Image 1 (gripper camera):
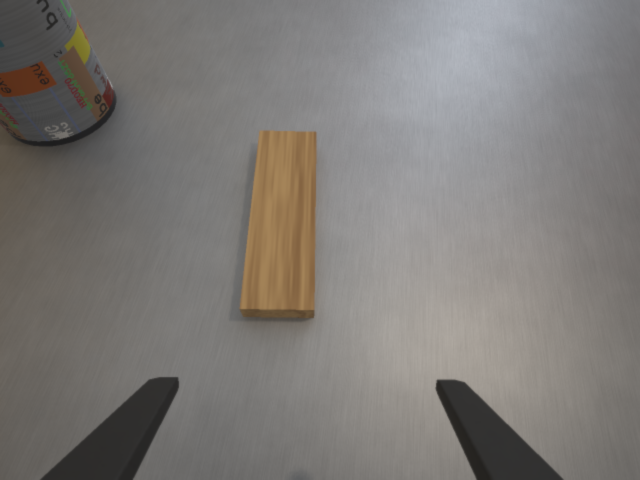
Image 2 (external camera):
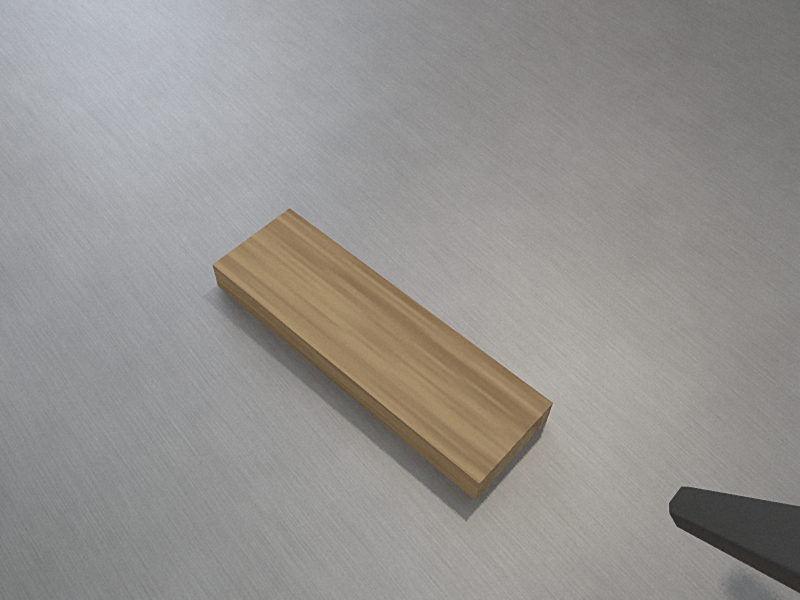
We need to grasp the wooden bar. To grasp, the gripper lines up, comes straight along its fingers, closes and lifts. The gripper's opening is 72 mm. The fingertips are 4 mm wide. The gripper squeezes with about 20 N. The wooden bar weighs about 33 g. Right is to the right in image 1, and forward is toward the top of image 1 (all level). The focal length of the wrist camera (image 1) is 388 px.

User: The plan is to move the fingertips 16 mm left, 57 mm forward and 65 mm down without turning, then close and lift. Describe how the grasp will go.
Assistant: The fingers miss it, and close on air.

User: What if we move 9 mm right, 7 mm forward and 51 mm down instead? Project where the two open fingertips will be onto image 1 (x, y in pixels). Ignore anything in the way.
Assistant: (240, 385) and (418, 386)

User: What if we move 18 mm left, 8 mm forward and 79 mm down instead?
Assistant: (191, 394) and (346, 395)

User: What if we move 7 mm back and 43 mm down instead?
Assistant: (209, 423) and (405, 424)

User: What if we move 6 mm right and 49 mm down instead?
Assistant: (231, 404) and (415, 405)

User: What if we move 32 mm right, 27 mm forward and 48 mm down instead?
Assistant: (299, 335) and (468, 337)

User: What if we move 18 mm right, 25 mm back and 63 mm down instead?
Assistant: (260, 479) and (444, 479)

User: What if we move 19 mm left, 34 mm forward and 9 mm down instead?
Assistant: (147, 282) and (358, 285)

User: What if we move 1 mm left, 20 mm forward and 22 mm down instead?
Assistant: (205, 334) and (407, 336)
